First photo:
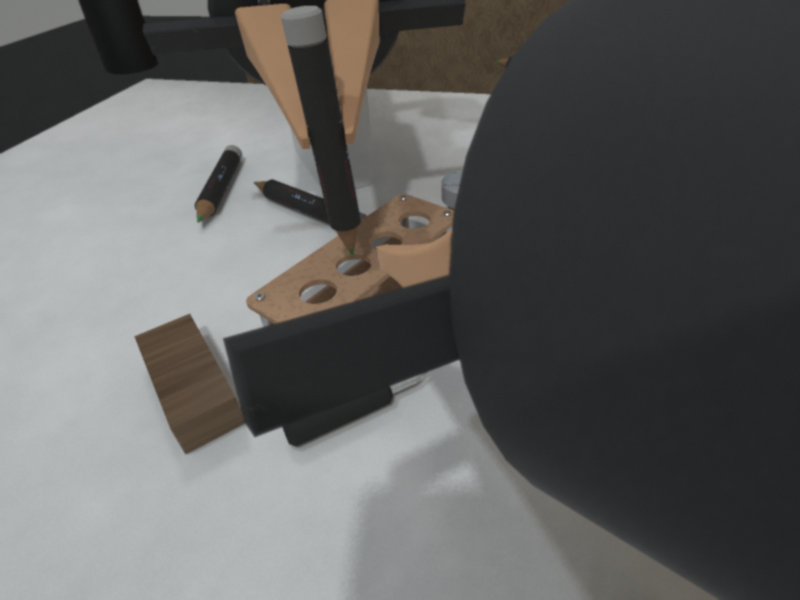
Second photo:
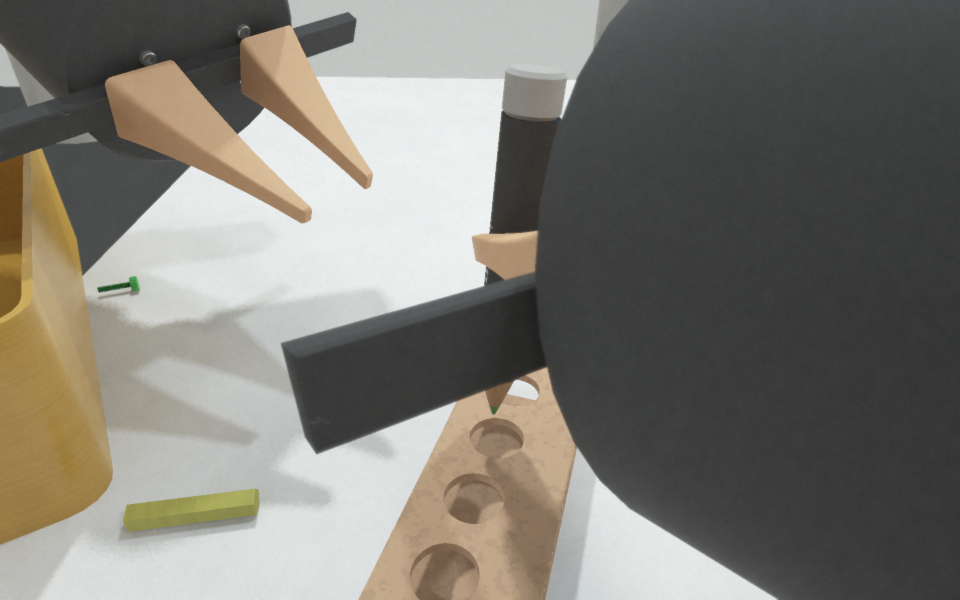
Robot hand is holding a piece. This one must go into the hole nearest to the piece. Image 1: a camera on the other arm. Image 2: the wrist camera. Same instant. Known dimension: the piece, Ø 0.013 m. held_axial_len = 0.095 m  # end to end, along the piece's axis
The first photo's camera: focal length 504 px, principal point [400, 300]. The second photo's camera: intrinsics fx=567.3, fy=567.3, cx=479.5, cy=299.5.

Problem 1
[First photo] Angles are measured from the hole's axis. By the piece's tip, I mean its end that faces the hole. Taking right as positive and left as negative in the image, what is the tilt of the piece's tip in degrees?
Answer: 3°

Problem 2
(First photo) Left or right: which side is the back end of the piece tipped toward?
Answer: Left

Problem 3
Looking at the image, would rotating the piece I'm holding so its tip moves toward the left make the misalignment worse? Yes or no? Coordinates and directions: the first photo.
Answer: No

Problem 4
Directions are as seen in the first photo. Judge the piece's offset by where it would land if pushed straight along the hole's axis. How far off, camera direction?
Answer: 3 mm too close to the camera.

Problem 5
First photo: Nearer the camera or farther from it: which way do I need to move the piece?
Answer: Farther from it.
